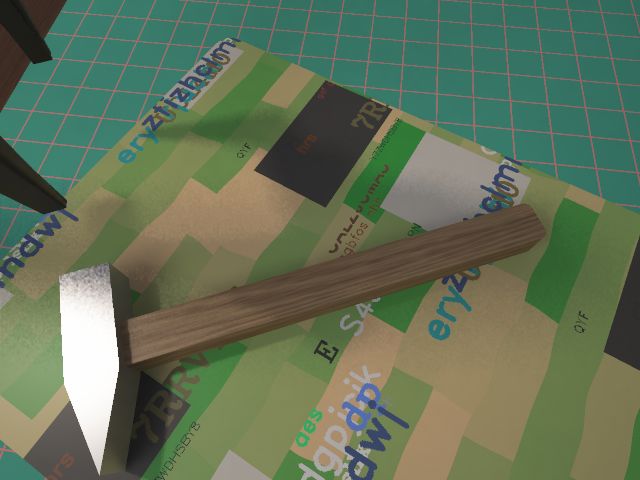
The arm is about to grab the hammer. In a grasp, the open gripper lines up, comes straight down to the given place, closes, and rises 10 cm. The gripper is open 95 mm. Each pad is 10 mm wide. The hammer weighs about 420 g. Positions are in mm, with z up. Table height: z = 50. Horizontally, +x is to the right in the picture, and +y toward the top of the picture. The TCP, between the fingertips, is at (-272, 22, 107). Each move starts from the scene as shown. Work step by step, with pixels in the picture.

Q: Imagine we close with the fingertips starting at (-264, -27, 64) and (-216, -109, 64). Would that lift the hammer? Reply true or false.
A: Open fingertips: (87, 249) and (147, 410)
Their height above the table: 14 mm
Way in: clear.
The fingers overlap it by 11 mm from their tips.
Width at the pads: 57 mm
Once gripped, the pads press on it about 15° from head-on.
Weight: about 420 g
Center of mass: (136, 337), 12 mm horizontally from the middle of where it's gripped
The pads can hold that.
Answer: true

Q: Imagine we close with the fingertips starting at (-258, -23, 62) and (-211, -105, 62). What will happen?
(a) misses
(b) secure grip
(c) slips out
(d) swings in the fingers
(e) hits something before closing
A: Open fingertips: (99, 243) and (161, 400)
Their height above the table: 12 mm
Way in: clear.
The fingers overlap it by 12 mm from their tips.
Width at the pads: 56 mm
Once gripped, the pads press on it about 15° from head-on.
Weight: about 420 g
Center of mass: (136, 337), 18 mm horizontally from the middle of where it's gripped
The pads can hold that.
Answer: b

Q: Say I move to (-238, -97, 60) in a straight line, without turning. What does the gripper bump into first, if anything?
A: Path of the gripper's tip: (49, 126) to (109, 383)
Height above the table: 57 mm to 10 mm
After 91 mm, a finger hits the hammer at (90, 402).
Answer: The hammer
